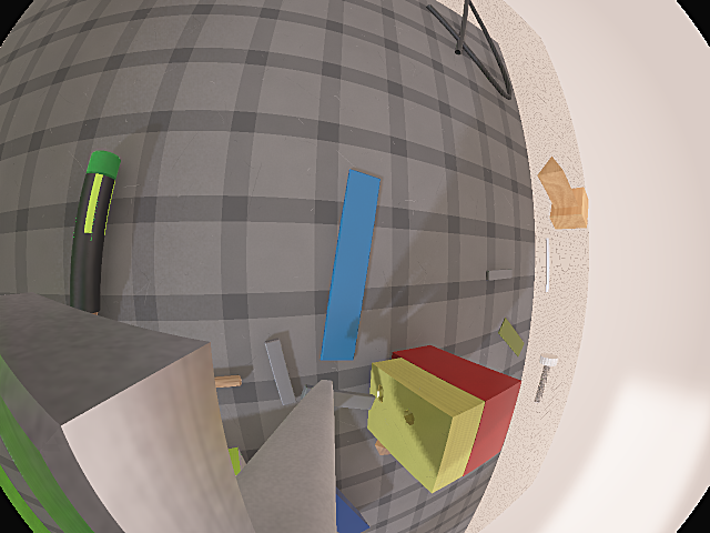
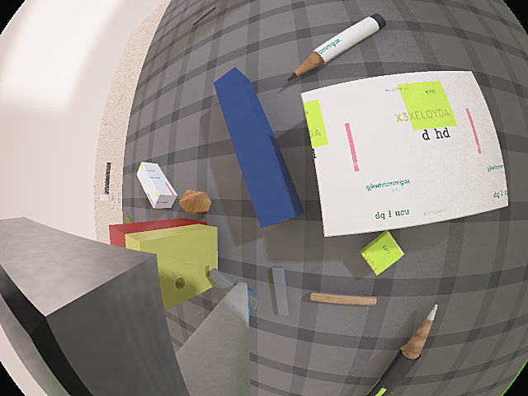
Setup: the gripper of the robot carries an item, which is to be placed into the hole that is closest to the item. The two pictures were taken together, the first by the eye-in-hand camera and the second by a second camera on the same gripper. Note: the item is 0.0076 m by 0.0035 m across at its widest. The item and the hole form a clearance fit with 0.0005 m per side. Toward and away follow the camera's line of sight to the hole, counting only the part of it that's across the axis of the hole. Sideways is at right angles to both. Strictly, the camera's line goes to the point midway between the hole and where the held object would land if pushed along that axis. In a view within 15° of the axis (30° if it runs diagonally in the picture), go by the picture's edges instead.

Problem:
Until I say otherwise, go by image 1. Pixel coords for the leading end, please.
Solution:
(371, 402)

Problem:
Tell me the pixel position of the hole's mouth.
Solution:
(380, 393)

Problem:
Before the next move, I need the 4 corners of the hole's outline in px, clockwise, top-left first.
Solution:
(378, 384), (383, 388), (382, 402), (377, 398)

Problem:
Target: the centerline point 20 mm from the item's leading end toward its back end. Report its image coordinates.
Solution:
(336, 398)

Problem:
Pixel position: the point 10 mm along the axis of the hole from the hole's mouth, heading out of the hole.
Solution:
(362, 397)

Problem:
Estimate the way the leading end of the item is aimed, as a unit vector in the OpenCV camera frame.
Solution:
[0.84, 0.35, 0.42]

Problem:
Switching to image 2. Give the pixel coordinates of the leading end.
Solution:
(212, 272)

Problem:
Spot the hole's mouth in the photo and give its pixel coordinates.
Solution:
(207, 271)

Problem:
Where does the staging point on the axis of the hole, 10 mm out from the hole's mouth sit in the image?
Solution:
(219, 275)

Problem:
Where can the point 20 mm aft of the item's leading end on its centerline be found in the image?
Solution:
(235, 289)

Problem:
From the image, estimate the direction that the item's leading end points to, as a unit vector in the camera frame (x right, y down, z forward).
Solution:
[-0.83, -0.37, 0.43]

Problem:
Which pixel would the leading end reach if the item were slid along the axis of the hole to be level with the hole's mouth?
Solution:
(205, 270)

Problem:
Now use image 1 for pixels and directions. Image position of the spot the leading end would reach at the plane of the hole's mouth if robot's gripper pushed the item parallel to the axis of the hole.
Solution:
(382, 399)

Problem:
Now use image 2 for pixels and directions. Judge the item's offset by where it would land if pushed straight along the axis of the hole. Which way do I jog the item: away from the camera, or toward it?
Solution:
away

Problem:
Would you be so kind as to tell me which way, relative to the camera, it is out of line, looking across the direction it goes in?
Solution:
Toward the camera

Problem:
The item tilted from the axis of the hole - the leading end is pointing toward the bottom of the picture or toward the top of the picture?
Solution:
up

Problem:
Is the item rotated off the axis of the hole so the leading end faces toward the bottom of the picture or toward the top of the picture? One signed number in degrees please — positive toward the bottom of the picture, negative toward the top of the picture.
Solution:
-17

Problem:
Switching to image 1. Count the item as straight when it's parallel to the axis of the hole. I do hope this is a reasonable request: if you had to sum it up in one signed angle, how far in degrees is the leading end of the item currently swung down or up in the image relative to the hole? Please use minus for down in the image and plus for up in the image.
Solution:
-15°
